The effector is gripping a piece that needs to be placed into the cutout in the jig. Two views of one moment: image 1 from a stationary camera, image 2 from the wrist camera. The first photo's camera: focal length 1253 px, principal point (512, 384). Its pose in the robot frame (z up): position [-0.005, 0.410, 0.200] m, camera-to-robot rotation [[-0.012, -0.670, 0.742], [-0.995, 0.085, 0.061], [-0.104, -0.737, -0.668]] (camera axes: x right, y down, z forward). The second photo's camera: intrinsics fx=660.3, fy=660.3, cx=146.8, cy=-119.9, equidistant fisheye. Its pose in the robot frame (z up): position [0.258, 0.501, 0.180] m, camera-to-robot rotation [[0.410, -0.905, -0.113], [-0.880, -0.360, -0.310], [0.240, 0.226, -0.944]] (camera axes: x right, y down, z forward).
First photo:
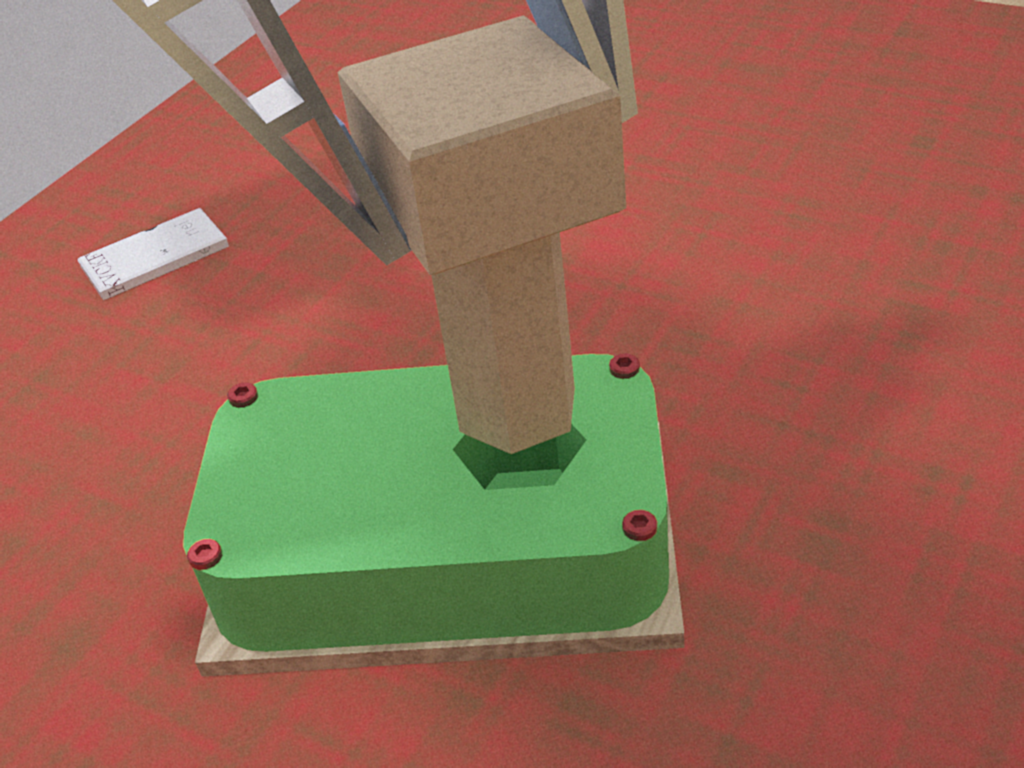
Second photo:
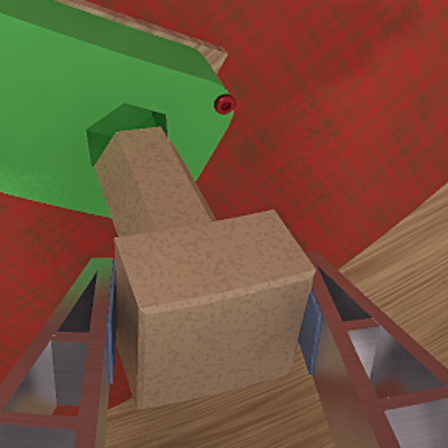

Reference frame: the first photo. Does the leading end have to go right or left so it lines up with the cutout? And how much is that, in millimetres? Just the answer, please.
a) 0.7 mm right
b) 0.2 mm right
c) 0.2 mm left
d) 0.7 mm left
d
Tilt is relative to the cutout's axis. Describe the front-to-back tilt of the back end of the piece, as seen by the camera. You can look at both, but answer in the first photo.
Leaning away from the camera
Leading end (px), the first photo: (518, 414)
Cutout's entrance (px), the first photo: (519, 444)
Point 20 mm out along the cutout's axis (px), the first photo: (508, 368)
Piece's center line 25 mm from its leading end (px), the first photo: (504, 310)
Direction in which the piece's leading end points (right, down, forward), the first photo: [0.11, 0.76, 0.64]
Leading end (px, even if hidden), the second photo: (136, 158)
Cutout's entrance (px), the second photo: (128, 140)
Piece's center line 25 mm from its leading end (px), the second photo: (161, 213)
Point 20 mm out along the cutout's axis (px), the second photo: (145, 183)
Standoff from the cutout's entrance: 8.3 mm
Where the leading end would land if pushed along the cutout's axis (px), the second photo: (130, 141)
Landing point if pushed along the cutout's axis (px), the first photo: (522, 444)
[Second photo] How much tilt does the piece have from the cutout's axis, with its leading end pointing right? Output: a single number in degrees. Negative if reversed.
-1
